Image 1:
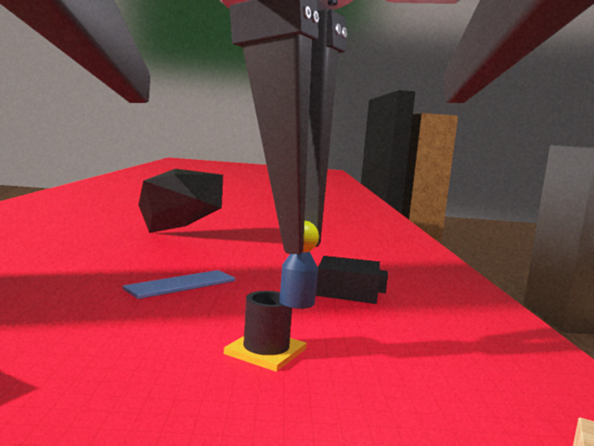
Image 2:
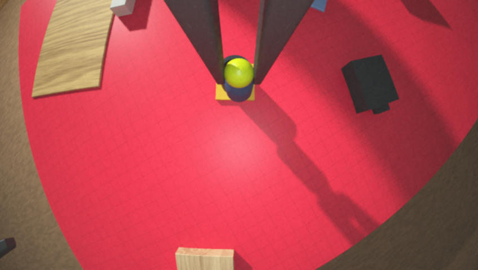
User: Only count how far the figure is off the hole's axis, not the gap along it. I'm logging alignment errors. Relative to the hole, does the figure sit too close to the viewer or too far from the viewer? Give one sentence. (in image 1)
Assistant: It sits too close to the viewer.
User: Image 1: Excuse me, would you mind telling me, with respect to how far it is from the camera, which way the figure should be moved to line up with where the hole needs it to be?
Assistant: Farther from the camera
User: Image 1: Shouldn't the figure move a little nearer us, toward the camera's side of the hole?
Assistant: No
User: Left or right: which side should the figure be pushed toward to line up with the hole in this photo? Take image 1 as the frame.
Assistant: left
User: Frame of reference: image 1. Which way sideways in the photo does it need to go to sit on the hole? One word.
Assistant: left
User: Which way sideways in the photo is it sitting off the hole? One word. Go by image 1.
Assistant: right
